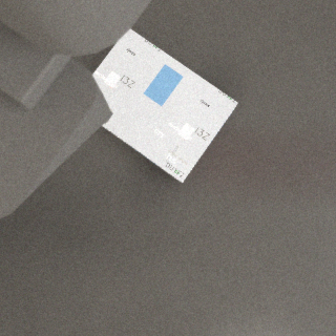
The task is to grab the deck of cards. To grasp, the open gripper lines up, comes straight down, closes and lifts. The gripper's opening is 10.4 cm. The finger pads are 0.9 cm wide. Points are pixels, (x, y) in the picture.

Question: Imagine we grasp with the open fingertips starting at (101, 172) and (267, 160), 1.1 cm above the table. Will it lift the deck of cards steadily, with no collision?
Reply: No
